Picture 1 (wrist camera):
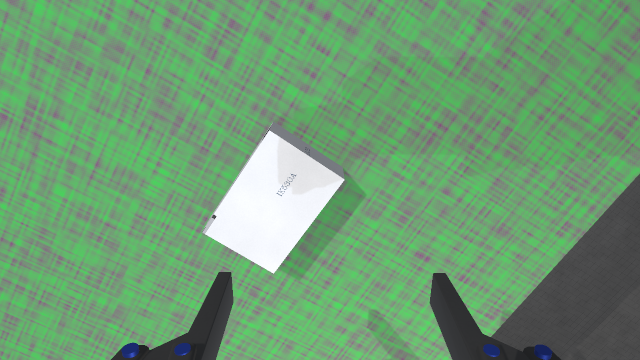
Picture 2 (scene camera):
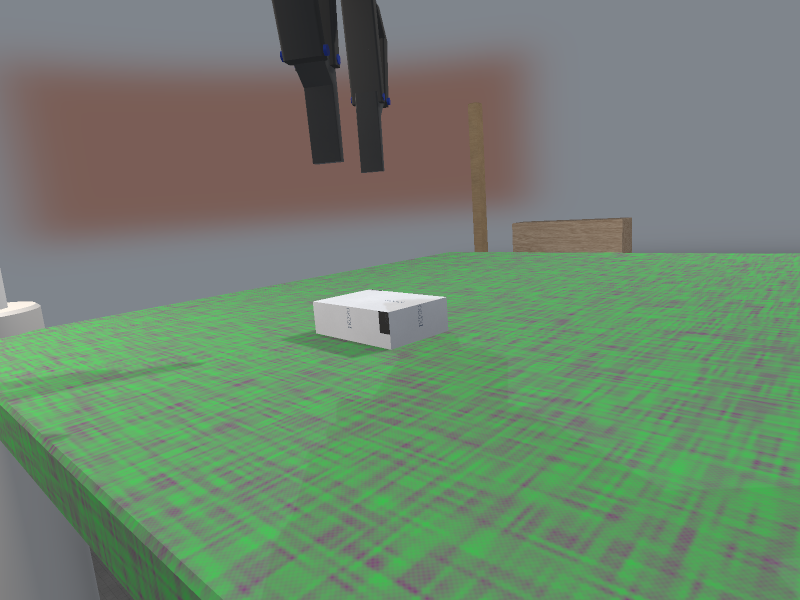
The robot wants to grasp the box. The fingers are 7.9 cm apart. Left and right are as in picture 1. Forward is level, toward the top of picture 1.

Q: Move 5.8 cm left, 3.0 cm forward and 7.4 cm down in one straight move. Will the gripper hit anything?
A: No
